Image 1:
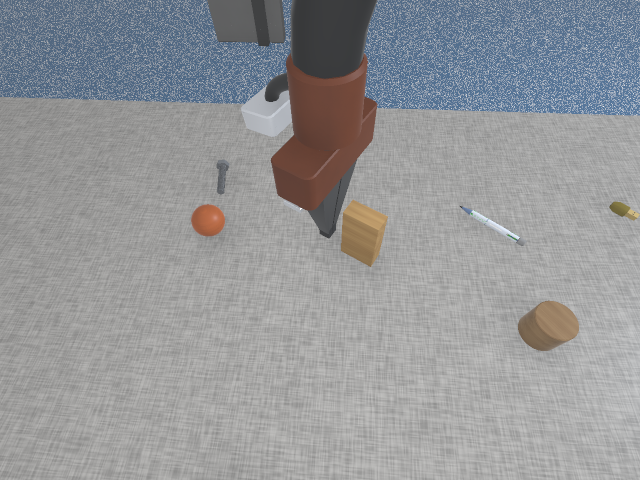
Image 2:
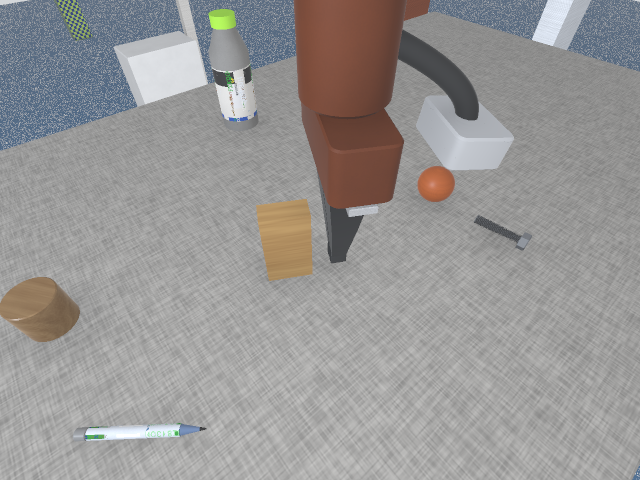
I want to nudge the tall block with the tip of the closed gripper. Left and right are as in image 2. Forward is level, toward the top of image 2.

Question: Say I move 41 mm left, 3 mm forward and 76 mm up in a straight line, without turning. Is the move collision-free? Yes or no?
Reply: No
